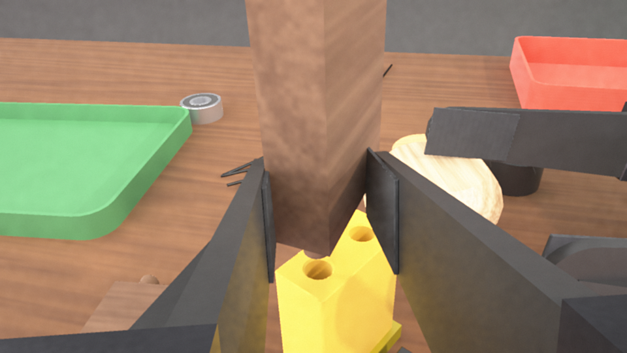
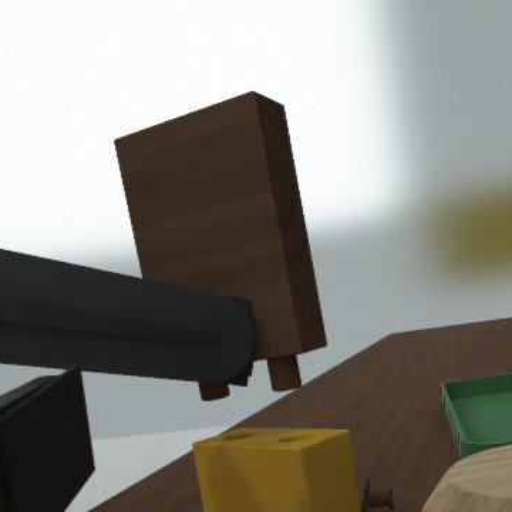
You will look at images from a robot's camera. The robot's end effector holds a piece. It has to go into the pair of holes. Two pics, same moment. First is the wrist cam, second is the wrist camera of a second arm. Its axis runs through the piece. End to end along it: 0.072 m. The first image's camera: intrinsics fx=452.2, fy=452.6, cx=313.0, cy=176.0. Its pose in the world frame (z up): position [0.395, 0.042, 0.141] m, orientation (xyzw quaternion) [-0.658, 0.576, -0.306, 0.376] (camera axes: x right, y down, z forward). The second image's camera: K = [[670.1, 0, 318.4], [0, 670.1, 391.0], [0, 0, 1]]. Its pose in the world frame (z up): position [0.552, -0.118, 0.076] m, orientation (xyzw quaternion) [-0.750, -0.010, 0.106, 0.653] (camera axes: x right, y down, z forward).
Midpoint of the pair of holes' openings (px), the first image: (341, 249)
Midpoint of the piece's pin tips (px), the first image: (331, 227)
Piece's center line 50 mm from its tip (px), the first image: (328, 69)
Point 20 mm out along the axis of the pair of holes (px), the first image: (341, 198)
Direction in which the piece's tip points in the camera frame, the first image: [0.04, 0.83, 0.56]
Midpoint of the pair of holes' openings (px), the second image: (267, 436)
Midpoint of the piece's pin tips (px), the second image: (250, 394)
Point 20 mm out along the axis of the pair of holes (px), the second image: (255, 362)
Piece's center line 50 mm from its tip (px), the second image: (214, 206)
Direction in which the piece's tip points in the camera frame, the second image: [0.18, 0.98, 0.12]
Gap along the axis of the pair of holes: 11.6 mm
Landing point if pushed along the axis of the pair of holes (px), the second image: (257, 436)
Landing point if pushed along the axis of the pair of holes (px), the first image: (331, 255)
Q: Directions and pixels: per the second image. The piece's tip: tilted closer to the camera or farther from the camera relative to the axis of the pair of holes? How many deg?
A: Closer, 0.7 degrees
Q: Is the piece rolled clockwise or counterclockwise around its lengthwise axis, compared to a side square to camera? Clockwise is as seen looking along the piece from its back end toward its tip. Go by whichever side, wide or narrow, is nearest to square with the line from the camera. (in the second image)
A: Clockwise
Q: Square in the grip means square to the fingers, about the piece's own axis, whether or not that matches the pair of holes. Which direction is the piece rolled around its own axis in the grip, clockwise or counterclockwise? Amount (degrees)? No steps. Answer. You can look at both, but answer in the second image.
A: Clockwise, 27.1 degrees
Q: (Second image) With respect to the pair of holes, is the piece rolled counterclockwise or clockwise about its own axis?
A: Counterclockwise
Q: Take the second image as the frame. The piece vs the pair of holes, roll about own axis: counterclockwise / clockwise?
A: Counterclockwise
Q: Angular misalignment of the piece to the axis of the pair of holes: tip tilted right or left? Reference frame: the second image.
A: Right
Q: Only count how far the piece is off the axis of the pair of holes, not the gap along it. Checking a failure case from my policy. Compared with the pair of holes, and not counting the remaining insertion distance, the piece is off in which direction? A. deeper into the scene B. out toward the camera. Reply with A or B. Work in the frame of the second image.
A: A
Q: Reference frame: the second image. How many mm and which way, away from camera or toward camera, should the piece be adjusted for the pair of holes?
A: 3.4 mm toward the camera.
